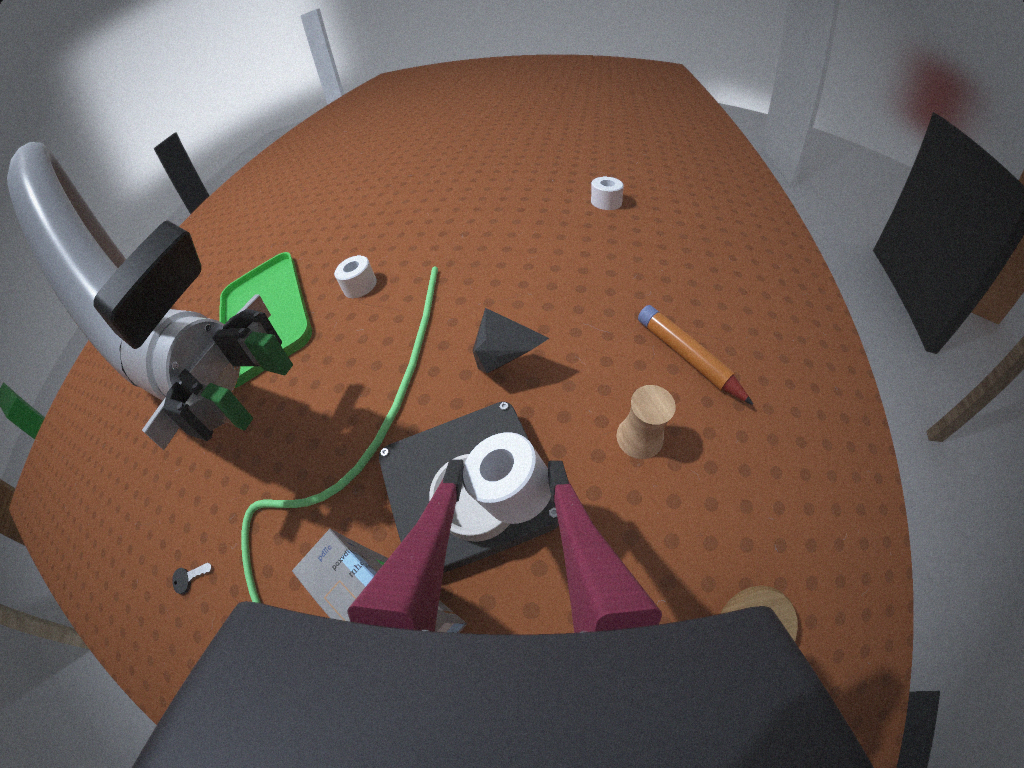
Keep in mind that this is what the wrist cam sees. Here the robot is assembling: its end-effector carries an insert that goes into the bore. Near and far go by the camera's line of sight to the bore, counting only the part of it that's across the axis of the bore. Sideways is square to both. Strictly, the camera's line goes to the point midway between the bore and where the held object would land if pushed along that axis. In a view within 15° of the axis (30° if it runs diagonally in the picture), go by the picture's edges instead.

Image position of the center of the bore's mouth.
[471, 492]
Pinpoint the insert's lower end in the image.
[518, 490]
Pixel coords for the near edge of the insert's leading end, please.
[530, 519]
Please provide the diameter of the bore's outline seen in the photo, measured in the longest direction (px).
71
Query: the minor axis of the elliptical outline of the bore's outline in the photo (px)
66
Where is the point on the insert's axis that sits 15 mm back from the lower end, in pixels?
[506, 476]
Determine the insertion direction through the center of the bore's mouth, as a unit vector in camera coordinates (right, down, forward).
[0.09, 0.55, 0.83]
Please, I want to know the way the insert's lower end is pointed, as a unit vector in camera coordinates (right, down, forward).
[0.39, 0.63, 0.68]
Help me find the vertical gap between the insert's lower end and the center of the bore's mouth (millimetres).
18
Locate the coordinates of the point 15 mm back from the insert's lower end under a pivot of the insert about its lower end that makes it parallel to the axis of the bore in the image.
[516, 479]
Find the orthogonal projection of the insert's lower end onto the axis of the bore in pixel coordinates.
[465, 482]
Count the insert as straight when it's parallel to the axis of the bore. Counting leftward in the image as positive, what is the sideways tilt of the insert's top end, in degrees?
13°
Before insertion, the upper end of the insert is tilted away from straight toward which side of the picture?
Left
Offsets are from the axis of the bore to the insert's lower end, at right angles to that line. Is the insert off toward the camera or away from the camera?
toward the camera
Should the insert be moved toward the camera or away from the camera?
away from the camera
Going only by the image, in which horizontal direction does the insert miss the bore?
Rightward
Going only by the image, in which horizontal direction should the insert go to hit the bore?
Leftward
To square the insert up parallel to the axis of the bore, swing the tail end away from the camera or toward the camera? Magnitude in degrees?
15° toward
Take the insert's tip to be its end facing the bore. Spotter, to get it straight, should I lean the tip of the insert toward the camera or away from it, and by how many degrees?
Away from the camera, 15°
